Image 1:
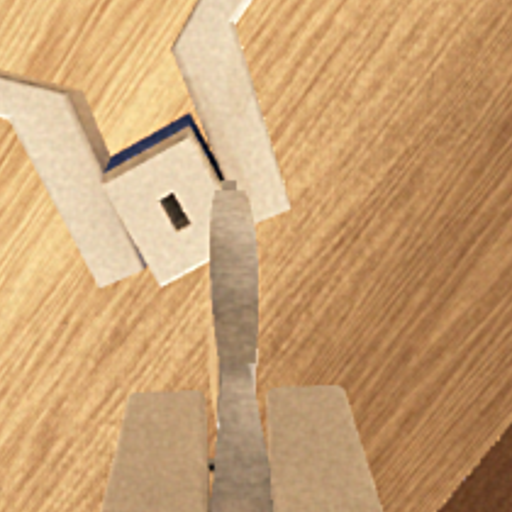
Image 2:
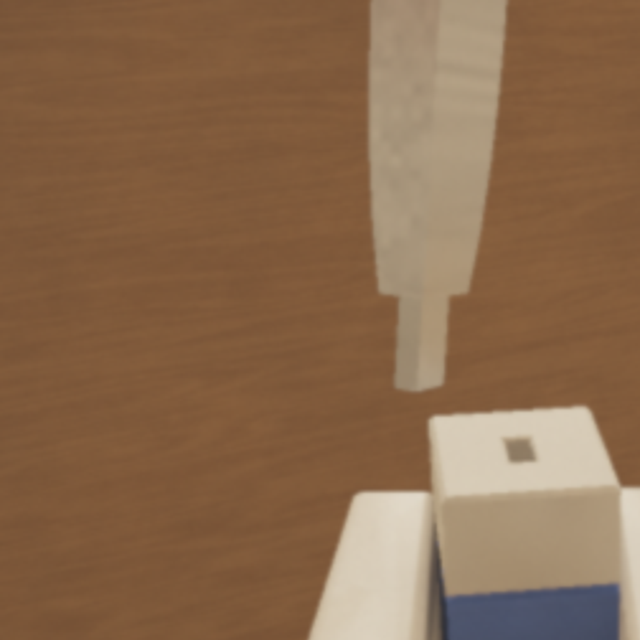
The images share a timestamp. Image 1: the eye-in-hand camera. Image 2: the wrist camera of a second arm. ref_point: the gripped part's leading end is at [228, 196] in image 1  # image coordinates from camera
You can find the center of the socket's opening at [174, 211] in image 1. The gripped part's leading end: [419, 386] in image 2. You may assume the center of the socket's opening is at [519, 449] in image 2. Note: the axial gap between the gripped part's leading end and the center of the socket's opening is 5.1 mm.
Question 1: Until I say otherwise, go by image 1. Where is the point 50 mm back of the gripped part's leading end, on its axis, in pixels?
[236, 418]
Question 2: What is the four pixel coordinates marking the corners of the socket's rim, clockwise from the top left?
[158, 200], [173, 192], [190, 223], [176, 231]
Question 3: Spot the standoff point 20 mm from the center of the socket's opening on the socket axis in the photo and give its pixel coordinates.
[172, 243]
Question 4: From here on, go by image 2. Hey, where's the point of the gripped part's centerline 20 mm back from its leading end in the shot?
[436, 91]
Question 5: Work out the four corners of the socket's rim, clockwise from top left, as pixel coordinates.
[503, 438], [529, 436], [537, 460], [509, 462]
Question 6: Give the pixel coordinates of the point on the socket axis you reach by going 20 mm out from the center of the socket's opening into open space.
[512, 173]
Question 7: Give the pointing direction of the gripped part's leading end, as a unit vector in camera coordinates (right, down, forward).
[-0.08, 0.95, 0.30]
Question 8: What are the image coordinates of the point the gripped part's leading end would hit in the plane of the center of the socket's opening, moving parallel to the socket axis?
[423, 451]
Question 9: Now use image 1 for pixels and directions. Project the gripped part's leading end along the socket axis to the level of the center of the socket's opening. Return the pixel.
[227, 189]
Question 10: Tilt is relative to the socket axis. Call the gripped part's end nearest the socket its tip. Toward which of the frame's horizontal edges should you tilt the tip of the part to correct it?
Toward the bottom edge
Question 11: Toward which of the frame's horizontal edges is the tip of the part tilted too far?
Toward the top edge
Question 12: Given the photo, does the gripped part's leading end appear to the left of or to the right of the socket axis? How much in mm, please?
right, 6.5 mm
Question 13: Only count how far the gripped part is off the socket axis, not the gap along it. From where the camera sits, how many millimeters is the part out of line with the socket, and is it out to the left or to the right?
6.5 mm, to the right
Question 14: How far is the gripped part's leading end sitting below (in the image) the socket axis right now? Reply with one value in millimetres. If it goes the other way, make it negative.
-2.8
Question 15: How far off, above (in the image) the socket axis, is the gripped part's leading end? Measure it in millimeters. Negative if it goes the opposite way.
2.8
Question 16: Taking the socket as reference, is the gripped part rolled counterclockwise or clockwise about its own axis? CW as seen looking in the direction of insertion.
clockwise
